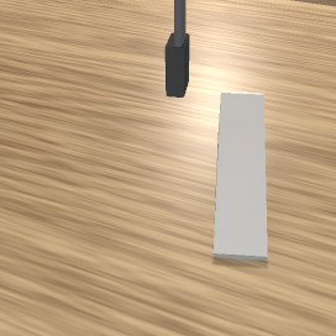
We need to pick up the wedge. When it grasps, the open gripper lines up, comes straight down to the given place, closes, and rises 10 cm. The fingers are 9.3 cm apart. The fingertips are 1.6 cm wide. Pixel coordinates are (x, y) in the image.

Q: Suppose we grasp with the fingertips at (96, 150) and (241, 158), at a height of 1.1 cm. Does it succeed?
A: No
